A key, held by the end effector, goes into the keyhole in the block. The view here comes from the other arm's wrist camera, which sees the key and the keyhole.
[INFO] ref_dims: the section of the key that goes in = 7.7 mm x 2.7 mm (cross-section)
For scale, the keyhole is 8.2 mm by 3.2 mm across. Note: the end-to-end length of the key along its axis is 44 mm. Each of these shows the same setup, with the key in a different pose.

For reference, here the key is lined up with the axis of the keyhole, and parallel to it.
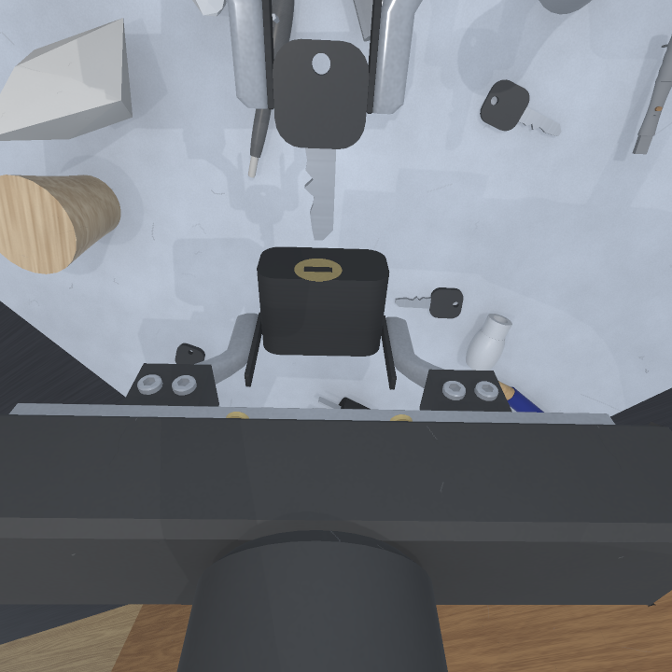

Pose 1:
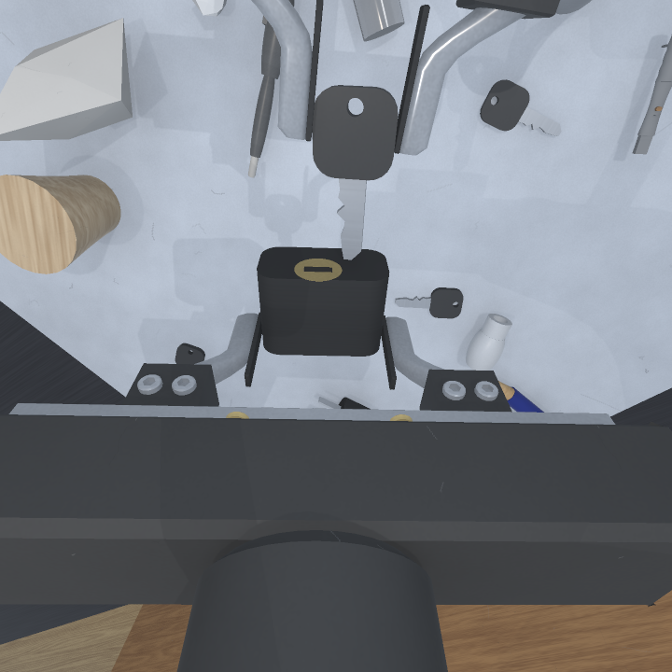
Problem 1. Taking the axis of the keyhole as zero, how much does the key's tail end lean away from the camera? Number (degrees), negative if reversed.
0.6

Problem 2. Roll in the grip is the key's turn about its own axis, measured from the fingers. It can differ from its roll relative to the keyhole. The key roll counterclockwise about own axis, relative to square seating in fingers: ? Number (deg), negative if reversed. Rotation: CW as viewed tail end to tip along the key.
-8.7

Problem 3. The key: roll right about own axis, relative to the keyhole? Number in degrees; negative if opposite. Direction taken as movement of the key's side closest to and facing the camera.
-8.7

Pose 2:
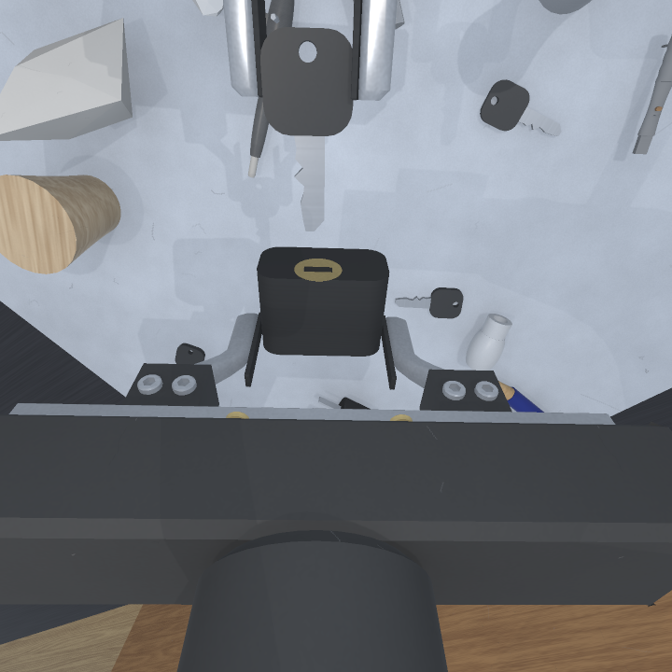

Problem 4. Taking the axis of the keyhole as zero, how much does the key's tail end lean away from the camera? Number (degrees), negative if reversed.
5.4

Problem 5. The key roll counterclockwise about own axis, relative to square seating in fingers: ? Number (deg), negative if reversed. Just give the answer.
14.7

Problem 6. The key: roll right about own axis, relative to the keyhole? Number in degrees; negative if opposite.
1.7
